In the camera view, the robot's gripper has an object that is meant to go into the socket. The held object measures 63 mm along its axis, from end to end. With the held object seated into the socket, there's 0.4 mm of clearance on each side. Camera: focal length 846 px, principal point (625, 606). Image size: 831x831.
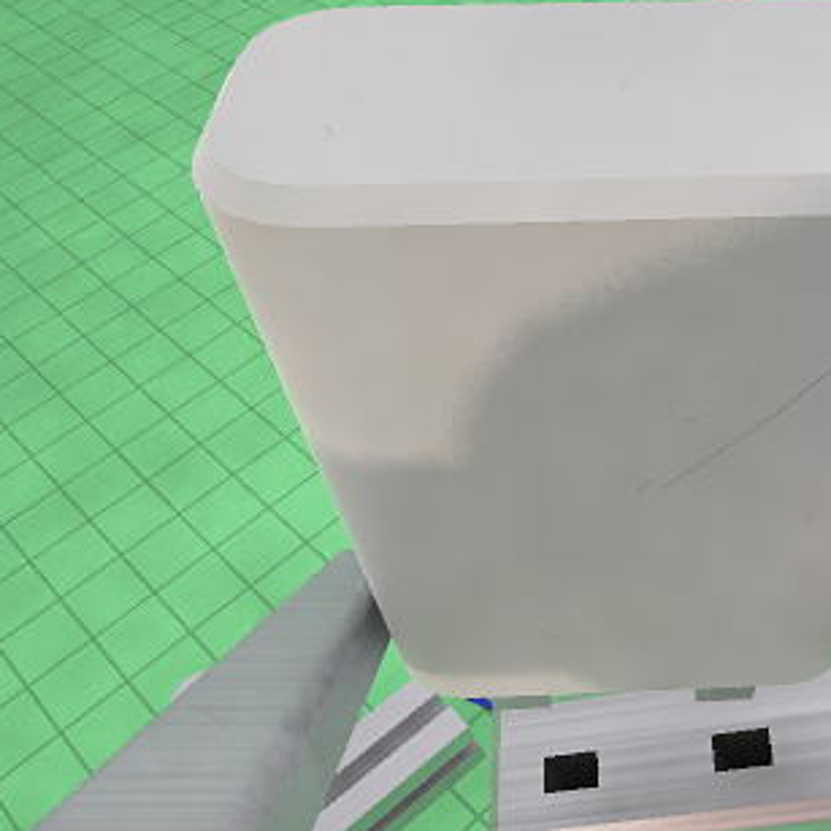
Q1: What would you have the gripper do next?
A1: Tilt the object's rear end 14° left and 4° toward the bottom of the picture, pivoting on its tip. Shift the object 3 mm toward the bottom of the picture. Then guide it straight in.
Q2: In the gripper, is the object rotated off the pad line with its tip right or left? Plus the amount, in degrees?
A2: 0°
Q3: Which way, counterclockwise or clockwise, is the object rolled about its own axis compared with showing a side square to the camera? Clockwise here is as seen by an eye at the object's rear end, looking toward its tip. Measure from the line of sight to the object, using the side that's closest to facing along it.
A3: counterclockwise
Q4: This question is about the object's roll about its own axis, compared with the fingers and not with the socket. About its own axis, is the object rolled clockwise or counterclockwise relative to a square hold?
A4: counterclockwise
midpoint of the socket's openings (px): (654, 761)
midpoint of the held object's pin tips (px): (622, 690)
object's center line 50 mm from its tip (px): (622, 310)
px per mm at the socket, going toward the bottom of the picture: 7.6
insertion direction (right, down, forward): [0.25, 0.48, 0.84]
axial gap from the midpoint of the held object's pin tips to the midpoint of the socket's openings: 16 mm
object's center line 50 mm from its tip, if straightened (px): (419, 365)
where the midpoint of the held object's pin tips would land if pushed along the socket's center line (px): (654, 741)
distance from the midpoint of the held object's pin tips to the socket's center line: 3 mm
